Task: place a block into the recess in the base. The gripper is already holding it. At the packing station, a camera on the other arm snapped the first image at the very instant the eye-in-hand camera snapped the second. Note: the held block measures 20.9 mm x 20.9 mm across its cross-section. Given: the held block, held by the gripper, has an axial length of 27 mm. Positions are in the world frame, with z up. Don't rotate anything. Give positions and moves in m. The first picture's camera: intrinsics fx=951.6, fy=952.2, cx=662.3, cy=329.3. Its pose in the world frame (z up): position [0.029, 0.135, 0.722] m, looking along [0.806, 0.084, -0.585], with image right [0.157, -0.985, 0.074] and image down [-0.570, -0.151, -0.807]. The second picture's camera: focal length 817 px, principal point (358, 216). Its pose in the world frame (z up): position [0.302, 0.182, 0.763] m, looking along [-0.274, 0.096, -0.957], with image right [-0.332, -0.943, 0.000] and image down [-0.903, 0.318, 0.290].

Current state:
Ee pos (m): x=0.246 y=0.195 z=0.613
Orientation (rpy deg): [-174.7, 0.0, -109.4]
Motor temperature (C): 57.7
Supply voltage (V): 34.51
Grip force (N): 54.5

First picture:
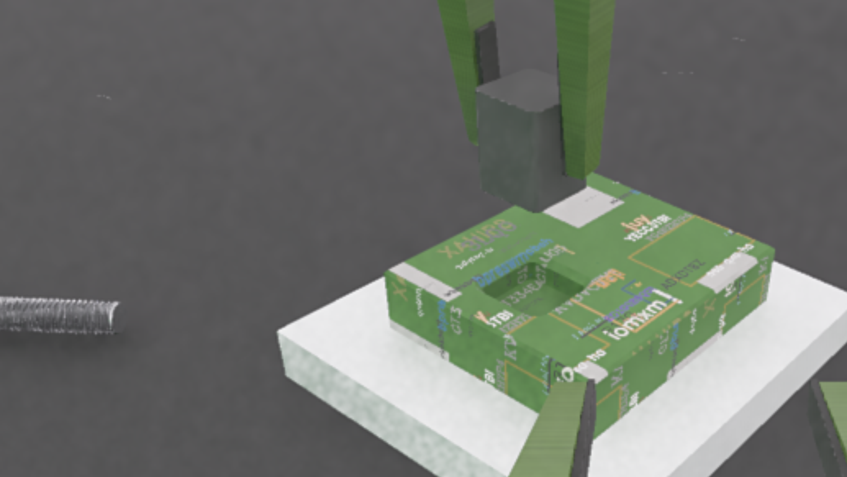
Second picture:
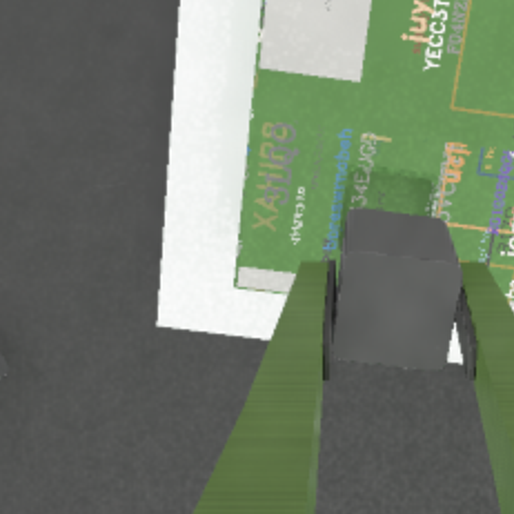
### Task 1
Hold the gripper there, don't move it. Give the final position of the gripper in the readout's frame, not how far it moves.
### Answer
x=0.246 y=0.195 z=0.613
